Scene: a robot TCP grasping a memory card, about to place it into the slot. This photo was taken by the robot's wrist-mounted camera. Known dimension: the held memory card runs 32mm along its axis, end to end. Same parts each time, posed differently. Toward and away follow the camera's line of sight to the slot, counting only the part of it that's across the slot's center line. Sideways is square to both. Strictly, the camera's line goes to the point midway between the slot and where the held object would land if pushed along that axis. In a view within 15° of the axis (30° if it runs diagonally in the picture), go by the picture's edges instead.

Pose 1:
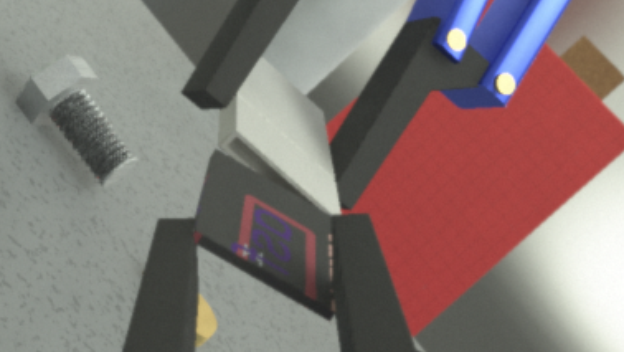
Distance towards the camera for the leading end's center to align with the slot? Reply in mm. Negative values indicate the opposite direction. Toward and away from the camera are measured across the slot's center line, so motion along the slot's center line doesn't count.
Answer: -1.6
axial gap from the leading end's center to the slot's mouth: 3.6 mm

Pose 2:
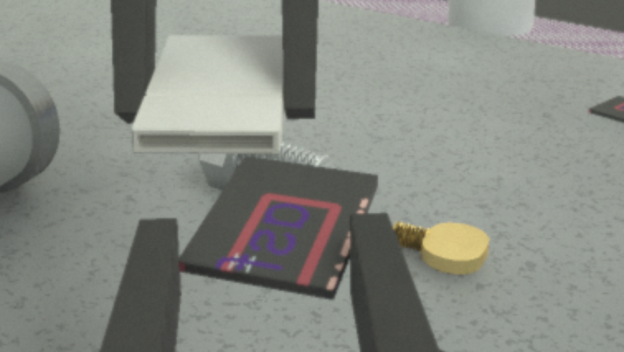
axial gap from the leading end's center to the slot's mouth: 5.7 mm

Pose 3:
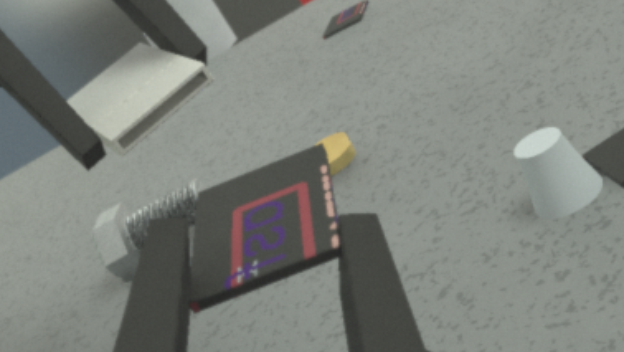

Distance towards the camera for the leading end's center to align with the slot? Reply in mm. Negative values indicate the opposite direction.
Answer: +1.6
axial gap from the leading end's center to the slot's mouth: 51.2 mm

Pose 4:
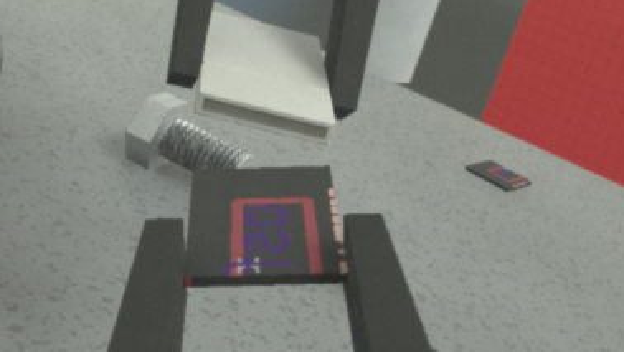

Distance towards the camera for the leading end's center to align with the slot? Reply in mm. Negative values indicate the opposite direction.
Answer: +2.7
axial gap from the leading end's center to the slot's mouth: 15.7 mm

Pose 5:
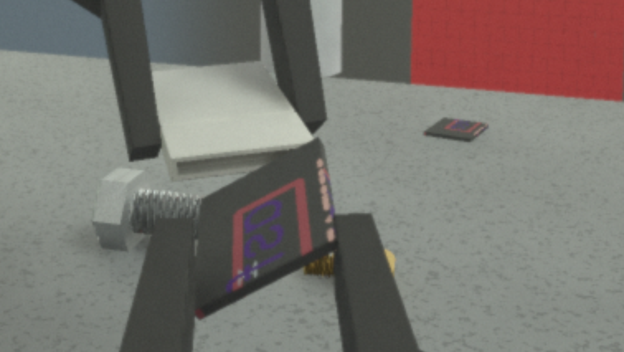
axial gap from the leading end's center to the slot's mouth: 6.2 mm

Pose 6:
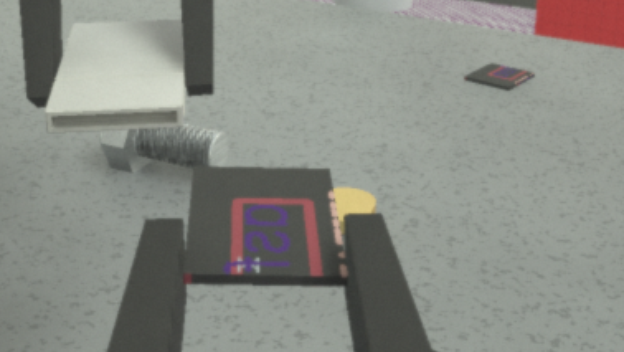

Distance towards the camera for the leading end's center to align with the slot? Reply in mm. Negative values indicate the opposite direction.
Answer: -1.7
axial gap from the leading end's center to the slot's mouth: 22.0 mm
